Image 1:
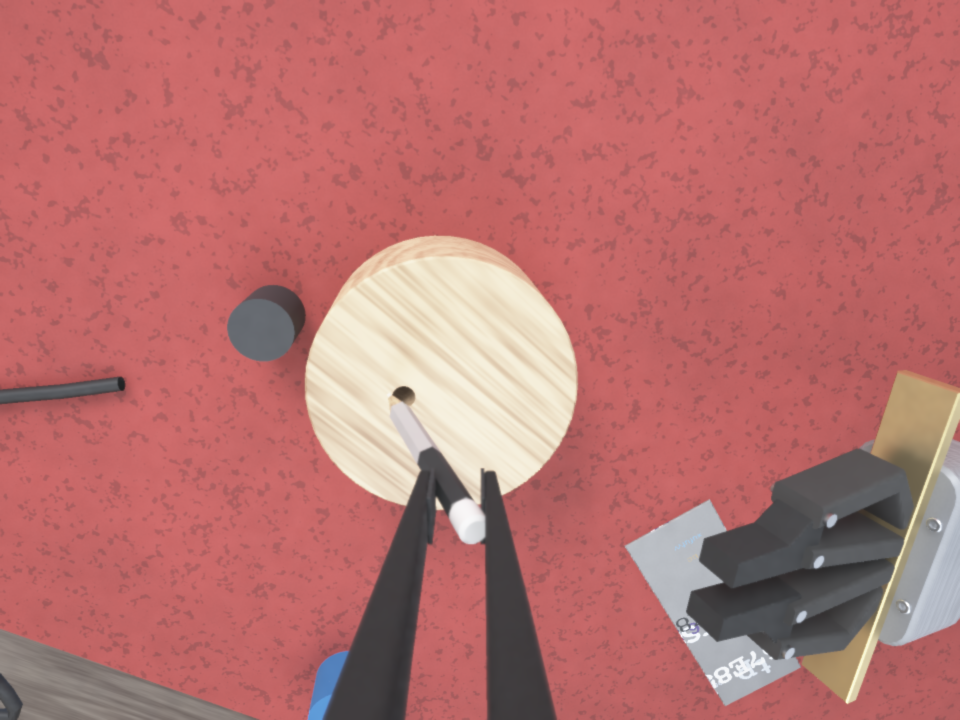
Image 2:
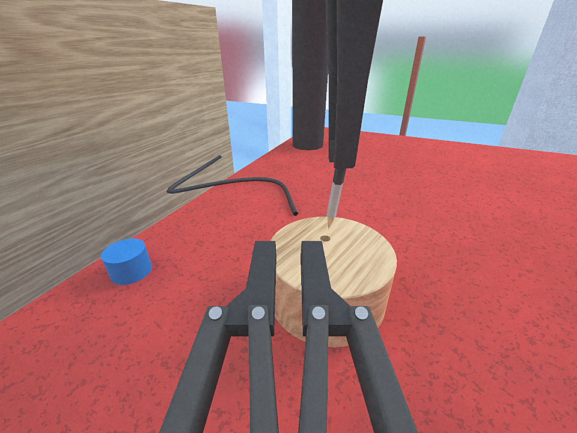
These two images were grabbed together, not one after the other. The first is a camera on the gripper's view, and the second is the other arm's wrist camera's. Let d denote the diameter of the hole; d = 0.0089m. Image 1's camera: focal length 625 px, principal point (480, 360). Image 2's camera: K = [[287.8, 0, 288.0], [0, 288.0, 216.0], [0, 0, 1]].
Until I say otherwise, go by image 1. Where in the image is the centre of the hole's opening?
(403, 397)
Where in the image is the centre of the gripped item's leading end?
(388, 394)
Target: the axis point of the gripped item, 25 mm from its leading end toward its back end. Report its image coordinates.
(405, 420)
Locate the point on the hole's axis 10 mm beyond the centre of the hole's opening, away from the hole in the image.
(402, 407)
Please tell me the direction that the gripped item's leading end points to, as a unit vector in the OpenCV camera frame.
[-0.35, -0.30, 0.89]
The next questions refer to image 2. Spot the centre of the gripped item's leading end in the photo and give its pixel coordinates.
(328, 229)
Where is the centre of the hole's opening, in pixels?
(325, 238)
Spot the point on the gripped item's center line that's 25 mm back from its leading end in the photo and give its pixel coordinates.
(332, 209)
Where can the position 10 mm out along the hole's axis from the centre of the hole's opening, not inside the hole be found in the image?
(325, 228)
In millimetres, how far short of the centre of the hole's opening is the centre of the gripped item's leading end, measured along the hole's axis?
5.5 mm
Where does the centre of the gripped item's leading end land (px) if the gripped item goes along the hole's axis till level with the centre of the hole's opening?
(327, 234)
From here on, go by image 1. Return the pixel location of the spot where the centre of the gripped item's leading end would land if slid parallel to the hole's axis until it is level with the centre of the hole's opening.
(389, 388)
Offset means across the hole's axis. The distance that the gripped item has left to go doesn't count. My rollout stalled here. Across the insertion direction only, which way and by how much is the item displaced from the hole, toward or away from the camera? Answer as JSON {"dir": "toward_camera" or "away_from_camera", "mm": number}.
{"dir": "toward_camera", "mm": 2.8}
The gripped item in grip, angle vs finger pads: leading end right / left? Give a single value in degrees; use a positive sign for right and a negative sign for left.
-21
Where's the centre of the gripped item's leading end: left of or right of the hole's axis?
Left
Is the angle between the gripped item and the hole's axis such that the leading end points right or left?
Left
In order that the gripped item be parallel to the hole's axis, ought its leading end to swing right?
Yes
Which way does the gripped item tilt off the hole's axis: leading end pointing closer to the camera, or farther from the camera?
Farther
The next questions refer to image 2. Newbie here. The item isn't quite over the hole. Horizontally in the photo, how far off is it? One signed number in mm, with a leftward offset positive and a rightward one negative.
-2.1 mm
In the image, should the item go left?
Yes
